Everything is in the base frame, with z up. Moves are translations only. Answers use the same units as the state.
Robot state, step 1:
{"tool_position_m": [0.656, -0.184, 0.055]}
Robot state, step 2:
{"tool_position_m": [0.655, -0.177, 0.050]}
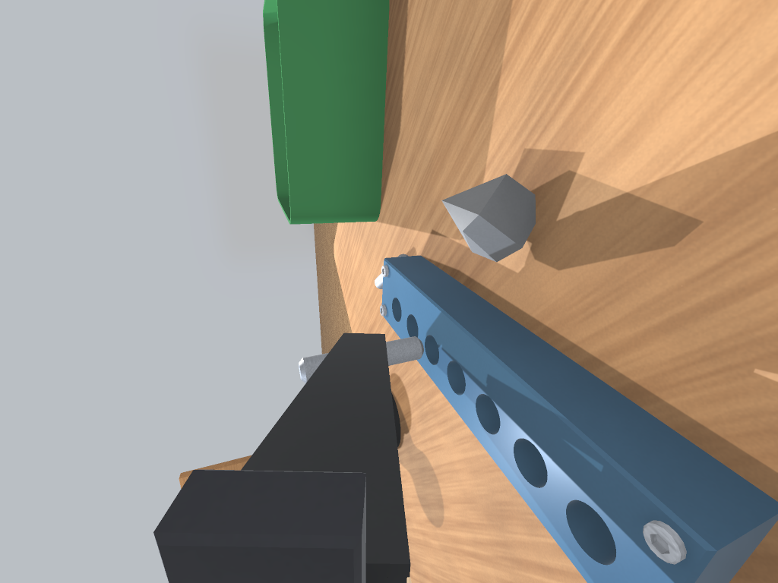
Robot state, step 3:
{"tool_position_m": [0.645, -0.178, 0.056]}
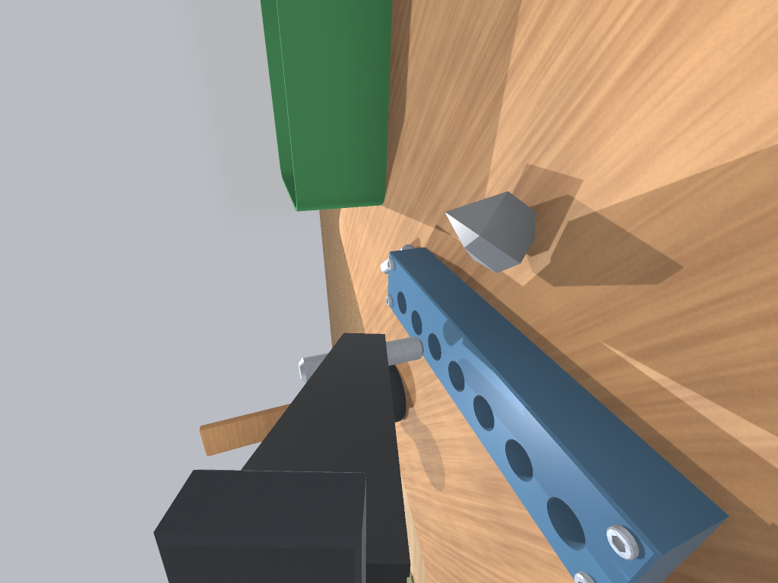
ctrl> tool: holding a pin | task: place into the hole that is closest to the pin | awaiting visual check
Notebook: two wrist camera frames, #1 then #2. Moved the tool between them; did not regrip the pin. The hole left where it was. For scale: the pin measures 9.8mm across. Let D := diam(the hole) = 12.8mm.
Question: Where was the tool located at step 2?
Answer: [0.655, -0.177, 0.050]
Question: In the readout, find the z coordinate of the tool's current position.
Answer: 0.056 m
